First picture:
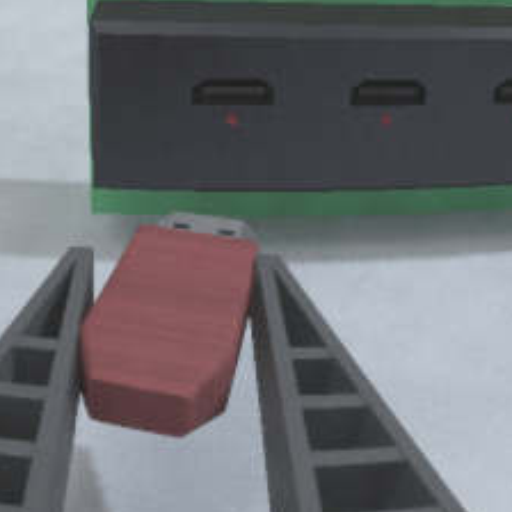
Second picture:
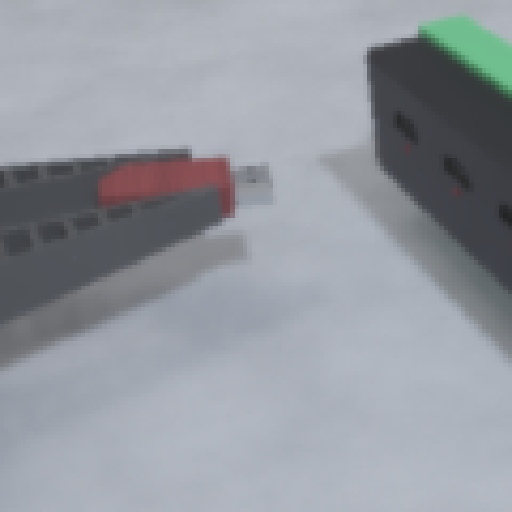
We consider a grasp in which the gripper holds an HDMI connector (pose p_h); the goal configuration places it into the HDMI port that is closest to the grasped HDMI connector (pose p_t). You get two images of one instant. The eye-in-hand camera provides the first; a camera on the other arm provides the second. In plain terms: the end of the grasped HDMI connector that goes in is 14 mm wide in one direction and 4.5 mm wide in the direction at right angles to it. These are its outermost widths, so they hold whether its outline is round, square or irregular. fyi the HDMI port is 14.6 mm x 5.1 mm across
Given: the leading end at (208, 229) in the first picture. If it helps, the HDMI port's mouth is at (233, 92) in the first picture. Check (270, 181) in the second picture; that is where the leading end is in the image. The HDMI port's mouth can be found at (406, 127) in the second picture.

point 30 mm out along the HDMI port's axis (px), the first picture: (248, 173)
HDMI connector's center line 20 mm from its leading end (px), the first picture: (178, 307)
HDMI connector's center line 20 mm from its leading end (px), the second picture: (184, 190)
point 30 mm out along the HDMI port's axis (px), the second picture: (286, 158)
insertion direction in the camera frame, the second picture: [0.90, -0.24, 0.37]
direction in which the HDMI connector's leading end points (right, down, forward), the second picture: [0.97, -0.09, 0.21]
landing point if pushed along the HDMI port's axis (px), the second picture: (400, 147)
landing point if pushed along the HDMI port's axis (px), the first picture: (201, 129)

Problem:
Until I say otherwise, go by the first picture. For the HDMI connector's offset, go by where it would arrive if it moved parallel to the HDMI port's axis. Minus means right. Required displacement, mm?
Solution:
-6.5 mm

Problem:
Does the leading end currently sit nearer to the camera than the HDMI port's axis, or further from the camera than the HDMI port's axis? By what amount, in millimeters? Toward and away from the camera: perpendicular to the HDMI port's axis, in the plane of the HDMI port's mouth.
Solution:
6.5 mm further

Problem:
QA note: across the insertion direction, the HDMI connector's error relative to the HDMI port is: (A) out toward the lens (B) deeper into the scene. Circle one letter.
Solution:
B

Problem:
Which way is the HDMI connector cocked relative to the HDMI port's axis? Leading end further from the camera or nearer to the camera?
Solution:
further

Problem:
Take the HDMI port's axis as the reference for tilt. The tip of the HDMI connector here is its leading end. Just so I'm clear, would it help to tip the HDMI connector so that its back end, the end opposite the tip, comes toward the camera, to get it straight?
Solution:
No

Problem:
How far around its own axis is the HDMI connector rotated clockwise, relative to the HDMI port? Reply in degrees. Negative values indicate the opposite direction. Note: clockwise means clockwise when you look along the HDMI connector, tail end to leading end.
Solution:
1

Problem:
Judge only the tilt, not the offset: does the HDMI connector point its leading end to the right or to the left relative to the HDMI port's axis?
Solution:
right

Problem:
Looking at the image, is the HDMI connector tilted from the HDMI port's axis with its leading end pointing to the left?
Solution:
no

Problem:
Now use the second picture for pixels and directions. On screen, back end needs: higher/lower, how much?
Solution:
Lower, 9°

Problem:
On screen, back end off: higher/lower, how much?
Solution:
Higher, 9°
